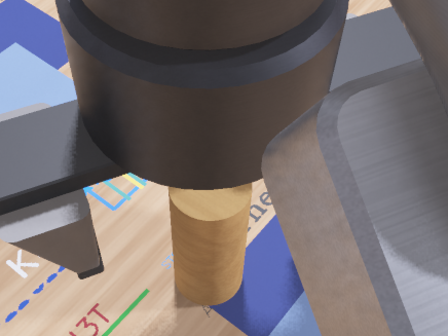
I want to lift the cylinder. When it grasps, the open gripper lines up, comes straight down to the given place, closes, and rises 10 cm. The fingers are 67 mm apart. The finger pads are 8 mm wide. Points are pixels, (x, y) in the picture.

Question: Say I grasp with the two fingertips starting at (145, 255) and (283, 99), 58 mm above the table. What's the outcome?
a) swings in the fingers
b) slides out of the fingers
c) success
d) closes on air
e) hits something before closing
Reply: d
